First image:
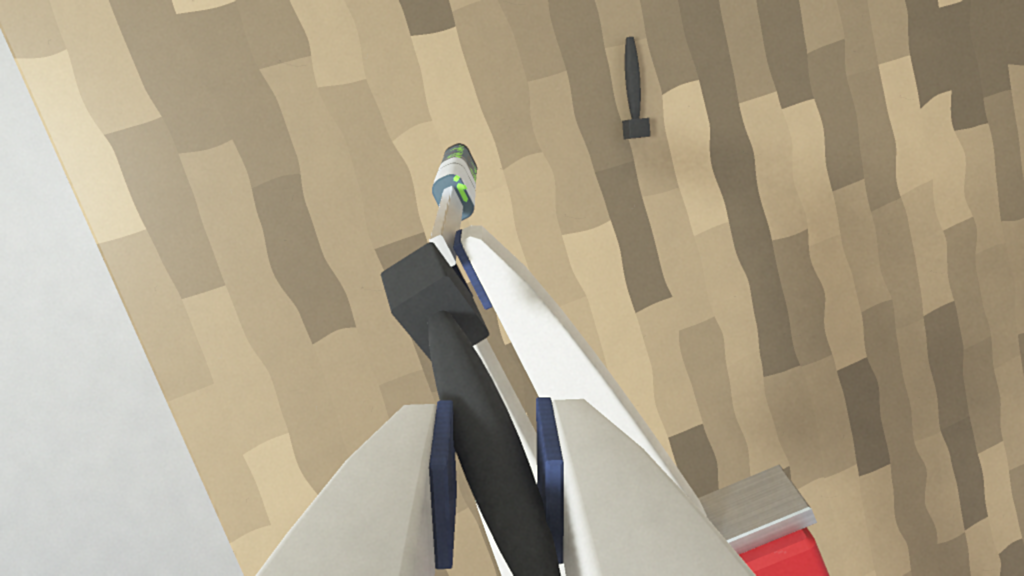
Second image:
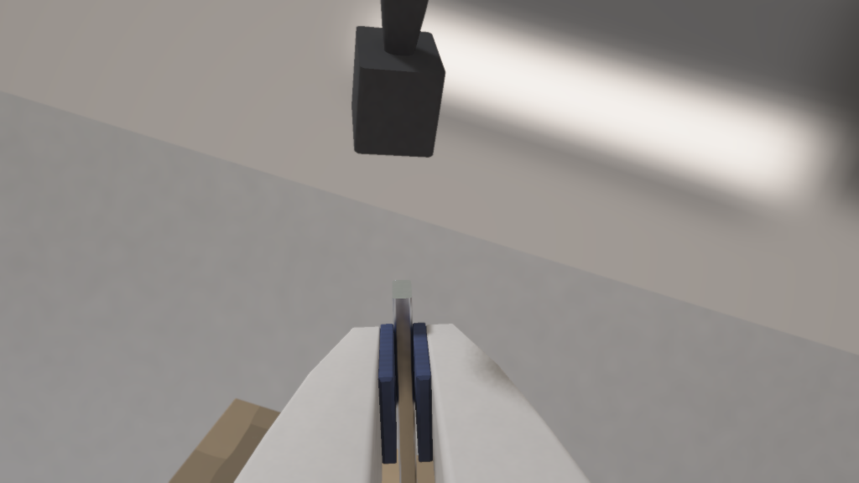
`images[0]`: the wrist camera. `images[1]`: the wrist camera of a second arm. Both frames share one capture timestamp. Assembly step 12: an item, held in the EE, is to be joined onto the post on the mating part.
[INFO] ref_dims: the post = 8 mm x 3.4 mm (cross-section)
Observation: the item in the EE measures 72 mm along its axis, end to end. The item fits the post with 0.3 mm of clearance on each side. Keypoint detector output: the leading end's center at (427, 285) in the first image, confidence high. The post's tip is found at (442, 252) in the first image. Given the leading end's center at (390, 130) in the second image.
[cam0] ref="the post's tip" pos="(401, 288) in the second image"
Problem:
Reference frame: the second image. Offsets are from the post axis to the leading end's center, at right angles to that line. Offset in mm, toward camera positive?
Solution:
-1.2 mm
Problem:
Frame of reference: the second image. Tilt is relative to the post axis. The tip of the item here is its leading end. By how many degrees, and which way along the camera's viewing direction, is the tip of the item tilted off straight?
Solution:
19° away from the camera
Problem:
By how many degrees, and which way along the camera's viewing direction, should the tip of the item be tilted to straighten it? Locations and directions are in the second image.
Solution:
19° toward the camera
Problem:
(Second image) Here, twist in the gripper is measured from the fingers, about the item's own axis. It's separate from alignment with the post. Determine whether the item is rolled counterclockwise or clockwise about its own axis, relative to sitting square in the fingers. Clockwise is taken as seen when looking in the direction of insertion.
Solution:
counterclockwise
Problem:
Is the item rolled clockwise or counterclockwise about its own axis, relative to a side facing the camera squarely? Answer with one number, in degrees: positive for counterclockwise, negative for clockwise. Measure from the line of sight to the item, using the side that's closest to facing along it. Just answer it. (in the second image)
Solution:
7
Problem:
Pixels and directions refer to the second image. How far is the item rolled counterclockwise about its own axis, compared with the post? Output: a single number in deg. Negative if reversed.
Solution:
5
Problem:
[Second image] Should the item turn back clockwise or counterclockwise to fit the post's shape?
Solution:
clockwise
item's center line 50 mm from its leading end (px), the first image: (494, 460)
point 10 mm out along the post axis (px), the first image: (440, 264)
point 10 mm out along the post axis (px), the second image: (400, 235)
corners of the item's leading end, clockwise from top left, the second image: (351, 104), (421, 109), (433, 158), (354, 154)
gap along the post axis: 27.9 mm
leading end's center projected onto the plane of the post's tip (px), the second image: (395, 286)
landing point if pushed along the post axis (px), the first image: (436, 249)
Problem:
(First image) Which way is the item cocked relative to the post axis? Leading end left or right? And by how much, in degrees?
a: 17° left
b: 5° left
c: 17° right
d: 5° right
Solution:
a
